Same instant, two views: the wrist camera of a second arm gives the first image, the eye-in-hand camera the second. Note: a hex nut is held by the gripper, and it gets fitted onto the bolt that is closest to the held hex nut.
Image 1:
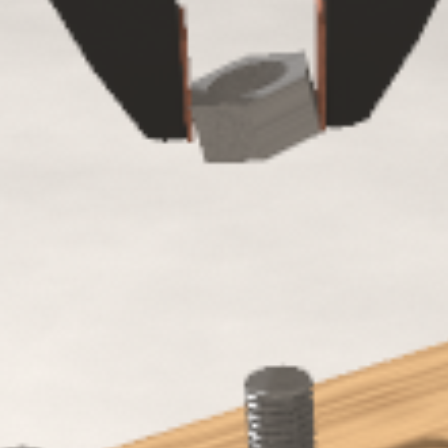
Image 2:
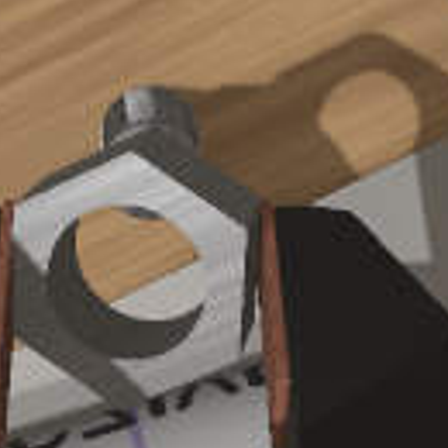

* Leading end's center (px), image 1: (262, 136)
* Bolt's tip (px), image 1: (278, 379)
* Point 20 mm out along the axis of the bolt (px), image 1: (270, 216)
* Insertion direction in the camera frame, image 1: [0.09, 0.83, 0.54]
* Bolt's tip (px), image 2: (150, 171)
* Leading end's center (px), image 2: (149, 247)
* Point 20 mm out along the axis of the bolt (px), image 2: (153, 249)
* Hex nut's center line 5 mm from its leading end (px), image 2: (132, 273)
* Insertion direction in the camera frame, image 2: [0.00, -0.25, 0.97]
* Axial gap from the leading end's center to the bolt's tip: 28.2 mm
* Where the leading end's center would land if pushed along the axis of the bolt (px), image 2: (147, 136)
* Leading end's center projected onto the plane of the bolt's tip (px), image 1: (274, 369)

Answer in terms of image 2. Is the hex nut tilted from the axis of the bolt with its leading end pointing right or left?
Right

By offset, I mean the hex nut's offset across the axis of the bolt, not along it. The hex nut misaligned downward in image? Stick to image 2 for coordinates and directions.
No

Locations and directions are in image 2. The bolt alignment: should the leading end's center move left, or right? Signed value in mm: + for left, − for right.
-0.3

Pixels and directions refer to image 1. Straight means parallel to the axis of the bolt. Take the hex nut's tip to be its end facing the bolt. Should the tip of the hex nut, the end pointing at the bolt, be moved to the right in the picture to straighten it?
No

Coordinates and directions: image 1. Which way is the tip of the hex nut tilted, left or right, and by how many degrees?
Right, 11 degrees
